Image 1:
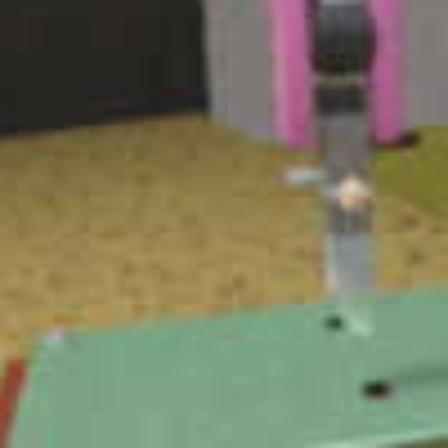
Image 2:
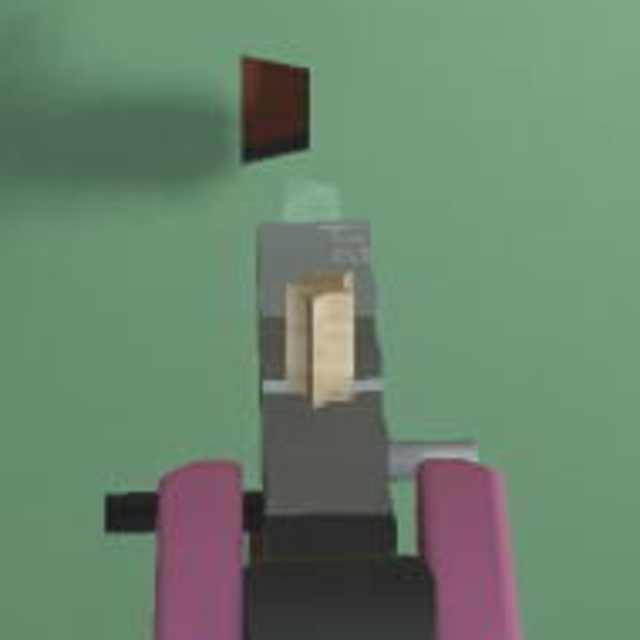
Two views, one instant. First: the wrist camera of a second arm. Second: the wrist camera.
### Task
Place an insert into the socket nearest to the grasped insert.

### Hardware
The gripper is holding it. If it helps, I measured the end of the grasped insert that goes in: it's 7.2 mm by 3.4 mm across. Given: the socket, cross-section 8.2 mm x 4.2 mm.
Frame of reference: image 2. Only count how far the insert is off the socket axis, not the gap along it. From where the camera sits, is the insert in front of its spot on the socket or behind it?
behind
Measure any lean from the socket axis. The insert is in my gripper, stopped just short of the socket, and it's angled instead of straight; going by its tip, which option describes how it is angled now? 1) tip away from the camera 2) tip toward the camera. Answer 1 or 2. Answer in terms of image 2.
1
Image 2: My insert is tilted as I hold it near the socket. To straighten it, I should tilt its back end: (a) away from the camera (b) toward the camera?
a
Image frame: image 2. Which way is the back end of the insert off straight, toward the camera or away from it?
Toward the camera, by 2°.
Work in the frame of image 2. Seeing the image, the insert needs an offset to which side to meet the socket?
The left
